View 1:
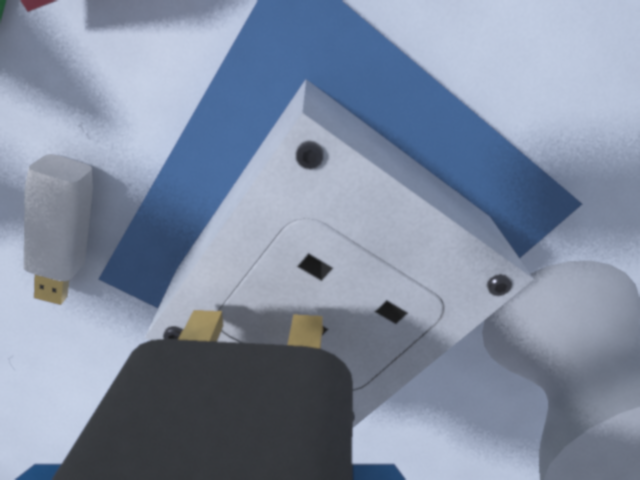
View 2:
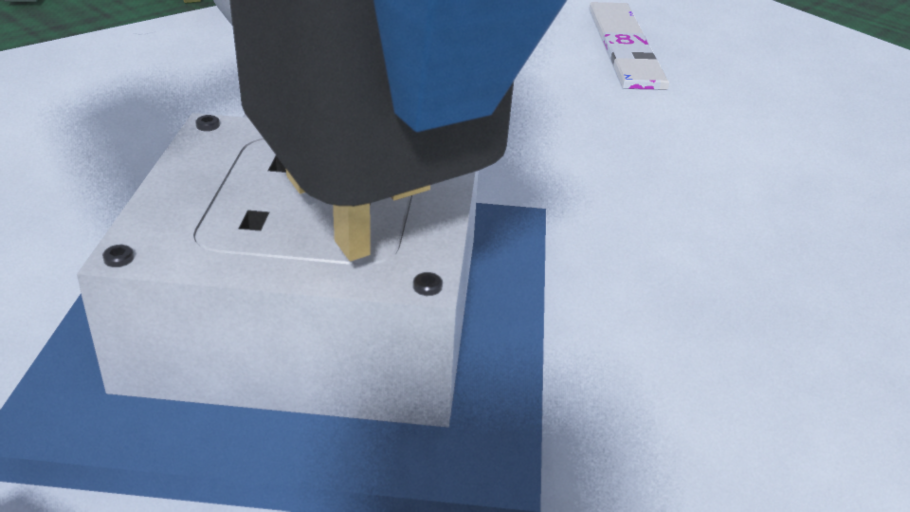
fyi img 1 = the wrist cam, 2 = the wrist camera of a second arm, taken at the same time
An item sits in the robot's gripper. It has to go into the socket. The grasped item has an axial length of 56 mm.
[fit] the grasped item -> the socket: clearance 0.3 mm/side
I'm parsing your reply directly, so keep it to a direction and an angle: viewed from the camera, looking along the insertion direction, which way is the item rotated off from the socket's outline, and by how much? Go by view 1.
counterclockwise 36°

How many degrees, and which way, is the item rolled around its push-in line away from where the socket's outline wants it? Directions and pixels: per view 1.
36° counterclockwise.

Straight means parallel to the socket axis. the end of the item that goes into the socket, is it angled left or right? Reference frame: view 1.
right

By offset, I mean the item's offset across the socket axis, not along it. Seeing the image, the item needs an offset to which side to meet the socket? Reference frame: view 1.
The right

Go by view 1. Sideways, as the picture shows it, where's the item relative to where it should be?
Too far left

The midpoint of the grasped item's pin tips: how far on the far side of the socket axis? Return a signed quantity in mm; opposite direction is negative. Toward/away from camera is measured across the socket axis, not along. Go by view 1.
6.4

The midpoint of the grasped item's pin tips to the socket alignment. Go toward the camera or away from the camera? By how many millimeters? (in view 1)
toward, 6.4 mm

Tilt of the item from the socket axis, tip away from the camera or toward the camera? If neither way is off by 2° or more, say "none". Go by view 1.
none

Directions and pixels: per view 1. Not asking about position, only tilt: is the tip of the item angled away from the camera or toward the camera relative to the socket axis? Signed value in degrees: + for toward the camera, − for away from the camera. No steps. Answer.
-2
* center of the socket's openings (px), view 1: [329, 316]
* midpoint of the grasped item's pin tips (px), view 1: [261, 350]
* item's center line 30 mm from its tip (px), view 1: [228, 475]
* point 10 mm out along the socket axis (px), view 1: [330, 347]
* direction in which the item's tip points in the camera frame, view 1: [0.07, -0.49, 0.87]
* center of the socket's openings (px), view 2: [314, 194]
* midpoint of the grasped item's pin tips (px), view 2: [372, 202]
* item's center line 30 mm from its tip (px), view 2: [371, 60]
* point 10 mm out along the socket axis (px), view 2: [312, 151]
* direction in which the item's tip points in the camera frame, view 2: [-0.05, 0.76, 0.65]
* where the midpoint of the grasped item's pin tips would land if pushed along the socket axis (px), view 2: [372, 227]
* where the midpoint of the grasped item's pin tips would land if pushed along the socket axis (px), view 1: [263, 333]
